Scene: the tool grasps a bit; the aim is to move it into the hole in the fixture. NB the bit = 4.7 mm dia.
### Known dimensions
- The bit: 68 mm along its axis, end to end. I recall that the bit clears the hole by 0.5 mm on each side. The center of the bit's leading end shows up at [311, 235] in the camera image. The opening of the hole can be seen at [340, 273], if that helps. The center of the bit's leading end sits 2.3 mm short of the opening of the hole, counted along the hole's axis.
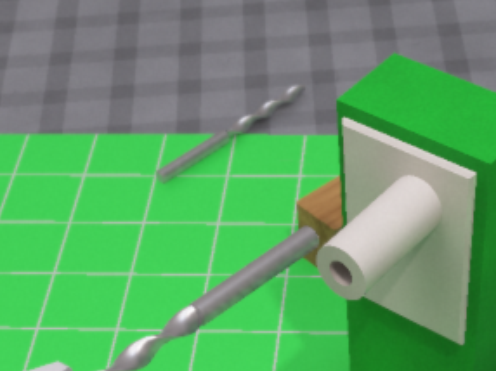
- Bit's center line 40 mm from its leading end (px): [155, 343]
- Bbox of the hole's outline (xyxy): [329, 260, 352, 285]
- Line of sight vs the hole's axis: 54.3 deg
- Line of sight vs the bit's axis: 57.8 deg
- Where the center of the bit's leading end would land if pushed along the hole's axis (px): [319, 229]
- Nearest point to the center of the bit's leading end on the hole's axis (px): [333, 279]
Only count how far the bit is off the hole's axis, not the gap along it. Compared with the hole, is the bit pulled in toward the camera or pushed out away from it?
Pulled in
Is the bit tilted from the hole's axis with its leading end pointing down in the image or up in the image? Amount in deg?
Down, 5.7 deg
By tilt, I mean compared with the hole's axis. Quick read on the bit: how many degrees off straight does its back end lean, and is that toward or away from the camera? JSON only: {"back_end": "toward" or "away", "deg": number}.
{"back_end": "away", "deg": 3.3}
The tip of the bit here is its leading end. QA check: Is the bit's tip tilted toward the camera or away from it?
The tip is tilted 3.3° toward the camera.
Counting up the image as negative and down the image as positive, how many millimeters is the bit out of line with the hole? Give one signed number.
-9 mm
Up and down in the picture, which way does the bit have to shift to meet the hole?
Down
